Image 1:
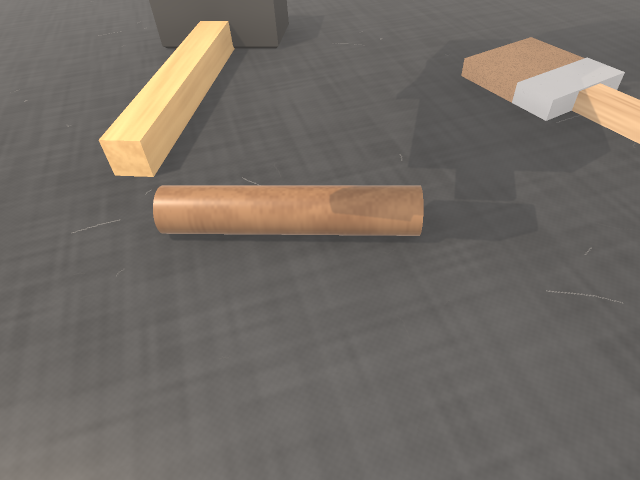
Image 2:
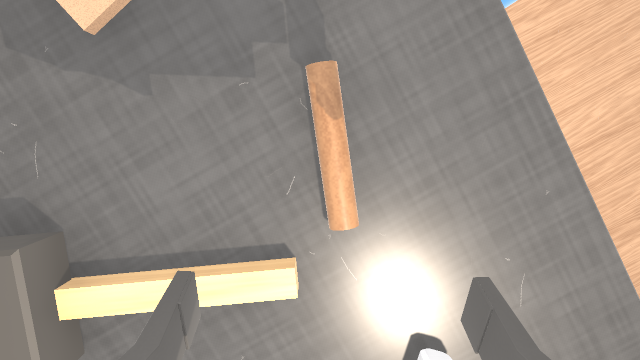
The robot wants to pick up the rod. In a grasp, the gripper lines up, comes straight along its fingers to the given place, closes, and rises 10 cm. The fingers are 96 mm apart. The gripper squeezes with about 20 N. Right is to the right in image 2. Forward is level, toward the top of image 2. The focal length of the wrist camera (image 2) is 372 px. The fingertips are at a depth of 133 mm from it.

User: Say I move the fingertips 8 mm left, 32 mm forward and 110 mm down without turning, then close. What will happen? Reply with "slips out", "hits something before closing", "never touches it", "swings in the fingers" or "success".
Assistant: never touches it

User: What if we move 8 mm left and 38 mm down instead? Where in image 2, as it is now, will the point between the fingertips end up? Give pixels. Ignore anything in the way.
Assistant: (311, 260)

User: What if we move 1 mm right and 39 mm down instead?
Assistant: (331, 260)

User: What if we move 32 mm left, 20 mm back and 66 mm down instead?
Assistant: (266, 278)

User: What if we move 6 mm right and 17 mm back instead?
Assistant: (349, 342)
